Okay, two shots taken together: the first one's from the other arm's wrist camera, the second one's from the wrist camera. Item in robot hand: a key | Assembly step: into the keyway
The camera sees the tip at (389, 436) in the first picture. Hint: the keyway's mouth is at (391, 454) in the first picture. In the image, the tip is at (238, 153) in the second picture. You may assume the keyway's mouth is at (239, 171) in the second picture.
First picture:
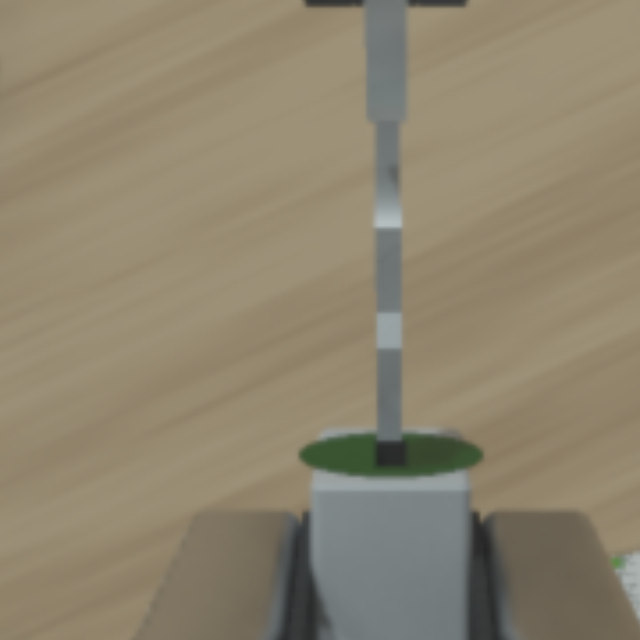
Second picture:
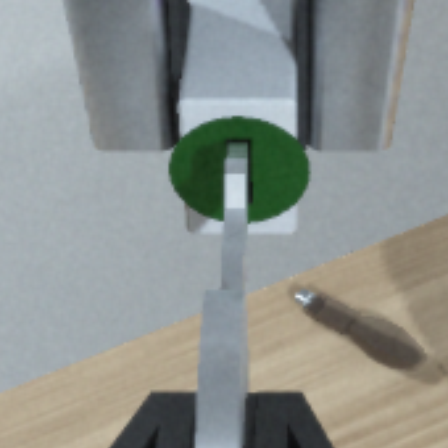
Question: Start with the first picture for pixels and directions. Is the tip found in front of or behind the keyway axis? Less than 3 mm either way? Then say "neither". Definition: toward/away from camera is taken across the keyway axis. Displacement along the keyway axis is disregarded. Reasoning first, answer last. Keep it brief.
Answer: The first picture: tip at (389, 436), keyway at (391, 454)
The second picture: tip at (238, 153), keyway at (239, 171)
Let g be the gap along the axis, d the offset away from the first picture's camera, and s the offset to the right in the first picture
s ≈ -0.1 mm
In the first picture it looks 1.3 mm out along the axis: 0.97 g + 0.24 d = 1.3
In the second picture it looks -1.7 mm out along the axis: 0.66 g + 0.75 d + 0.05 s = -1.7
Solving: g = 2.4 mm, d = -4.4 mm
Answer: In front
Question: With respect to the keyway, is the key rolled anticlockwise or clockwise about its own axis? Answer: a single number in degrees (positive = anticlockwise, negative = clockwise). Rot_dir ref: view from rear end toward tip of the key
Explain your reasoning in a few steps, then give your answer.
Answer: Across its tip, its midline runs from (377, 437) to (402, 436)
Matched to the keyway, that would run from (377, 437) to (402, 436)
So it's rolled about 0°
Answer: 0
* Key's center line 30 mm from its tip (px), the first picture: (386, 24)
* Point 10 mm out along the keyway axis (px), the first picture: (391, 322)
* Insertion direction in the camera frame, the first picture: [0.00, 1.00, 0.07]
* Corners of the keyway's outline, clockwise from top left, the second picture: (225, 137), (251, 137), (252, 204), (228, 204)
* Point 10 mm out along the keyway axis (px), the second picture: (235, 242)
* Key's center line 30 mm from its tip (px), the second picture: (227, 401)
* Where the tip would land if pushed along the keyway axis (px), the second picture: (239, 137)
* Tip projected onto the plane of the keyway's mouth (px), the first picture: (389, 468)
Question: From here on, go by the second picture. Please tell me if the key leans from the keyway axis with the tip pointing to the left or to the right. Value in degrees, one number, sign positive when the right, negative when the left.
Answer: 0
